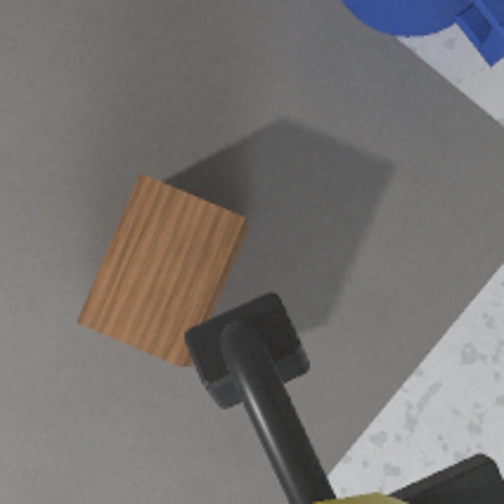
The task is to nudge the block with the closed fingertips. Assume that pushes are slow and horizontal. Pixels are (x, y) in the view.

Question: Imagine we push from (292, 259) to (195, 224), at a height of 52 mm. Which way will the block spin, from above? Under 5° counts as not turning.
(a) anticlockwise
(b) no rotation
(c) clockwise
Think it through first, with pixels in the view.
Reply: In the view, it goes mostly left.
The center of mass is at (166, 273). Projected to the push's height, it's at (162, 271).
The push's line passes above the center of mass.
Pushing left, above the center of mass, turns it counterclockwise.
Answer: a
